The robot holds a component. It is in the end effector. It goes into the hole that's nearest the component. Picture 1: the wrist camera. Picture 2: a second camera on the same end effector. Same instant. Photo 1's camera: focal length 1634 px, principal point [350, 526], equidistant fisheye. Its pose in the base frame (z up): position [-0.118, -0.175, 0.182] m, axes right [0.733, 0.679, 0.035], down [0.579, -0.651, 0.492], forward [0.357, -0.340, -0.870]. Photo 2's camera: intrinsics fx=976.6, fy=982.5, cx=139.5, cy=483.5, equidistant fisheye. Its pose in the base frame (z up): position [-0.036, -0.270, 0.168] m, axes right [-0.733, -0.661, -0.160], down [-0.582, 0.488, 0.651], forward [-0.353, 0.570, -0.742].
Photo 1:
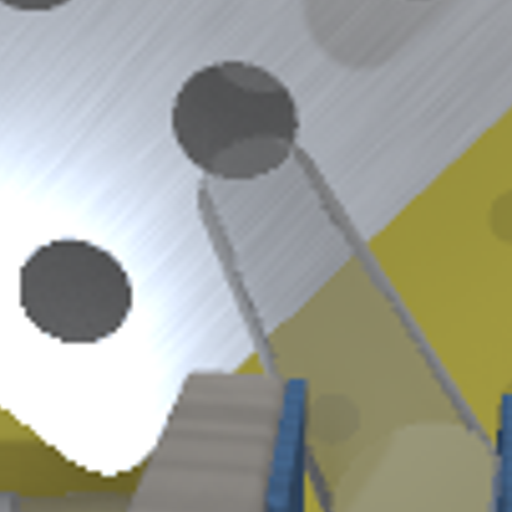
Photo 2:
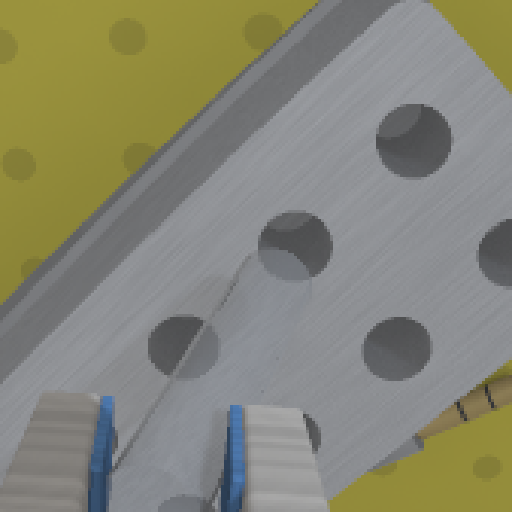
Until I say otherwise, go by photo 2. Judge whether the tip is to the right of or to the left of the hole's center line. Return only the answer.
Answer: Left
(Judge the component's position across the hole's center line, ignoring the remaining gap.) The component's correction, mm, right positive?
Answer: 4.1 mm
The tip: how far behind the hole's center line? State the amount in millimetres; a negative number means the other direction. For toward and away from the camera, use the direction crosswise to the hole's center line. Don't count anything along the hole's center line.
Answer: -1.7
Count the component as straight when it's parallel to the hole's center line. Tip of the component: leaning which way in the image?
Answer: Right
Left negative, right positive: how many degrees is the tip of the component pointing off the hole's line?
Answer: 17°
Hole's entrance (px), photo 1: [234, 121]
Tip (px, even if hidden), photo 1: [258, 192]
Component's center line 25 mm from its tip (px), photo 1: [311, 293]
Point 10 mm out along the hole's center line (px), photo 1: [222, 158]
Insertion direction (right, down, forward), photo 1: [0.06, -0.58, 0.81]
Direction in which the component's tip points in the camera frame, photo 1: [-0.23, -0.51, 0.83]
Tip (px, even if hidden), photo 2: [276, 280]
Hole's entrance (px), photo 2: [295, 247]
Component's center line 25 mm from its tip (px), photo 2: [234, 356]
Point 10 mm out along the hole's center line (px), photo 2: [299, 268]
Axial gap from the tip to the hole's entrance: 16.8 mm
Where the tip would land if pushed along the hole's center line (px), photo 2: [270, 242]
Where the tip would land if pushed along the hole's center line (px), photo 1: [276, 128]
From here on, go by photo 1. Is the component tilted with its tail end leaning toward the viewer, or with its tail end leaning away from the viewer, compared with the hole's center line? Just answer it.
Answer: Toward
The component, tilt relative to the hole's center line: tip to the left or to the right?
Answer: Left
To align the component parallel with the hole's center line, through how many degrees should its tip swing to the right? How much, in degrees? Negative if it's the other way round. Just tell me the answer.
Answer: 15
